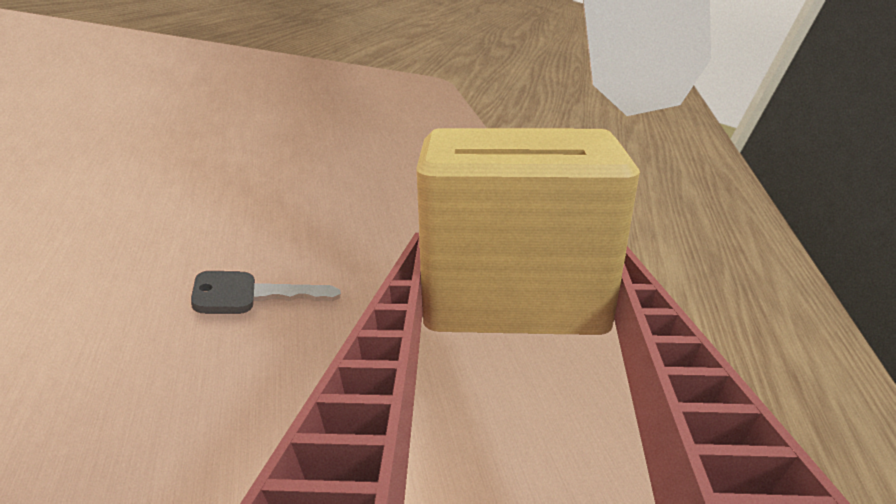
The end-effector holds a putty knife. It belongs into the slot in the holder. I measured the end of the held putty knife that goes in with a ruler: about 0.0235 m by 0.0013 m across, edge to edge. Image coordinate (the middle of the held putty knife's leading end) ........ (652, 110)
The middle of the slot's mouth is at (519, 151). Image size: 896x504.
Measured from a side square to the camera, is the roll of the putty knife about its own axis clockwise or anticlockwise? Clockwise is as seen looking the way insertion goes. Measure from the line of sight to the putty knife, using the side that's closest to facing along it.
Anticlockwise
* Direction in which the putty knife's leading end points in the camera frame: [0.22, 0.88, 0.41]
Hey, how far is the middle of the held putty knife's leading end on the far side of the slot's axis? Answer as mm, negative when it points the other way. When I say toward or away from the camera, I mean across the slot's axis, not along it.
20
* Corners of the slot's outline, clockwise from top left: (454, 148), (584, 149), (586, 154), (454, 154)
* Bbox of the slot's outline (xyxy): [454, 148, 586, 154]
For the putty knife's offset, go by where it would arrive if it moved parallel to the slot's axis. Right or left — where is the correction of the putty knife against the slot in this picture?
Left
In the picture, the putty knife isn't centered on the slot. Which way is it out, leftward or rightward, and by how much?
Rightward, 25 mm
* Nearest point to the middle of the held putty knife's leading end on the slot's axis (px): (520, 130)
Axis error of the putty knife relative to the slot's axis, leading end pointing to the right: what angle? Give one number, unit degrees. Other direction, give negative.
13
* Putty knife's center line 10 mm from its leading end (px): (649, 61)
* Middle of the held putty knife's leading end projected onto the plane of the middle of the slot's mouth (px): (649, 130)
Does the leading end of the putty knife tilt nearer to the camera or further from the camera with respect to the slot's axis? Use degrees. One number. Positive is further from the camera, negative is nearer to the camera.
-1
